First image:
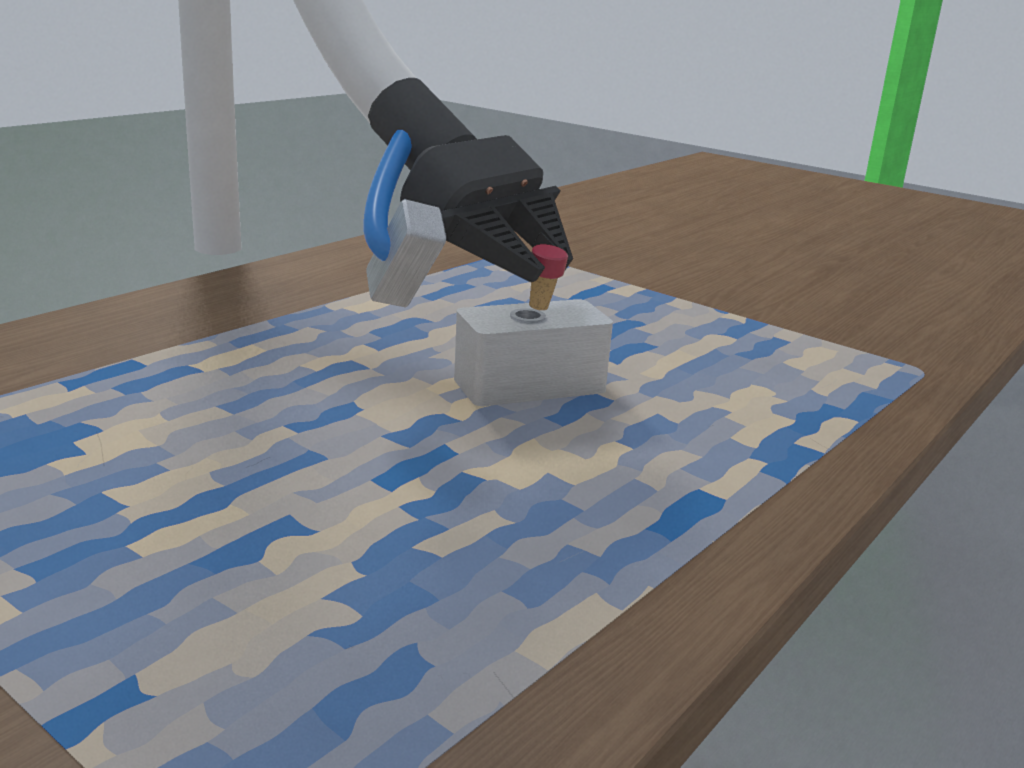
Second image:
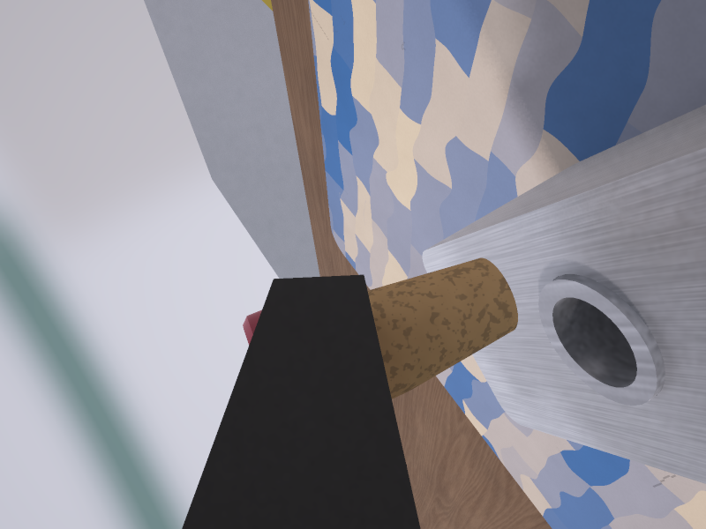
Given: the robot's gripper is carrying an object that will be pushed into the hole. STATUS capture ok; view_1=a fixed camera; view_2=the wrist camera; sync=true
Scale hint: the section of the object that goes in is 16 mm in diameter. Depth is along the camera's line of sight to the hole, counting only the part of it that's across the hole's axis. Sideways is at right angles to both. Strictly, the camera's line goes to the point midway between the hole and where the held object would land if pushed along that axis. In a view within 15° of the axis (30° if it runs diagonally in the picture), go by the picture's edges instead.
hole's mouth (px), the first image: (528, 314)
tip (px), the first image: (538, 306)
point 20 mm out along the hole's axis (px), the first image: (530, 284)
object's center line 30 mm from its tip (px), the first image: (547, 262)
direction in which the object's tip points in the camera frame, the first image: [-0.18, 0.86, 0.48]
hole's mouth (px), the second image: (591, 342)
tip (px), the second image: (494, 294)
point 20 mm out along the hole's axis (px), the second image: (495, 409)
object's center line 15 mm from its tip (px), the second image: (408, 331)
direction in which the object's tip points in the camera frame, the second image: [0.91, -0.36, 0.19]
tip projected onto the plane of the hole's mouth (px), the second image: (546, 262)
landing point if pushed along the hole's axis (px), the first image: (537, 322)
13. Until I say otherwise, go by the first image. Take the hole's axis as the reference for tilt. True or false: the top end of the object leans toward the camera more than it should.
True
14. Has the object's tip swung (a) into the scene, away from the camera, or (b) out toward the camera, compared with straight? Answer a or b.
a
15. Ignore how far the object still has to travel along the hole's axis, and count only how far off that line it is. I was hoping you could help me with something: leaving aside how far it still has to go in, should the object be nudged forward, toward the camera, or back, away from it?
back
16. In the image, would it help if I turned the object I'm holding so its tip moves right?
Yes
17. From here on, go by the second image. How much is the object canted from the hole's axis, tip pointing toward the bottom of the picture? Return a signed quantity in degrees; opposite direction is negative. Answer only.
9
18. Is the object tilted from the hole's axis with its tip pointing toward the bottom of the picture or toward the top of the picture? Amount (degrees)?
down, 9°
